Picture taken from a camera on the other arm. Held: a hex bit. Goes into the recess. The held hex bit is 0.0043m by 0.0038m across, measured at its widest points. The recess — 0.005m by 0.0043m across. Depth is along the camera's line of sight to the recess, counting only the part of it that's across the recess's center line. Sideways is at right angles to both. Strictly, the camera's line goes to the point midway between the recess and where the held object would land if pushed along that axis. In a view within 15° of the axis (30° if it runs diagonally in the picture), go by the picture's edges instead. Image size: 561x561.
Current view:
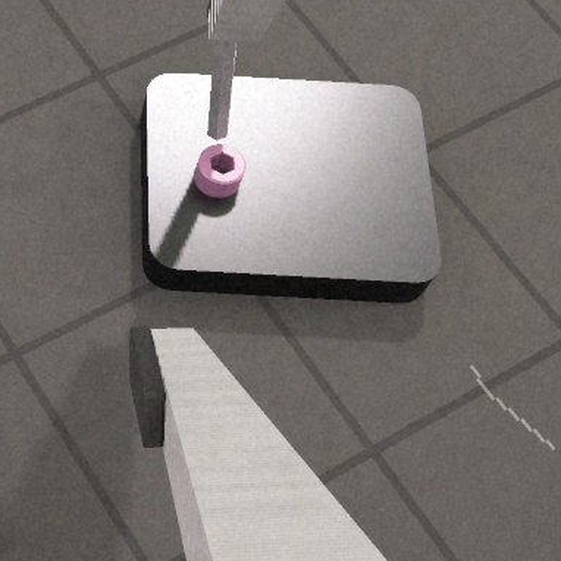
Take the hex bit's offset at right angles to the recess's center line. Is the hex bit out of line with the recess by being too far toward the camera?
No
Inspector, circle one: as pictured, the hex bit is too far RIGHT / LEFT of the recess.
Left
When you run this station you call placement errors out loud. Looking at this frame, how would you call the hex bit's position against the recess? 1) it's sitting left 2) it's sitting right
1
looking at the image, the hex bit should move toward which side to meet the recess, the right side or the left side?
the right side
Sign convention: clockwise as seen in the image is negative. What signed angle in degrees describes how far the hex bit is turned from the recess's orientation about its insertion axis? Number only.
-10
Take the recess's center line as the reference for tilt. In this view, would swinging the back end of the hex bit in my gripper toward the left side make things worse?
Yes
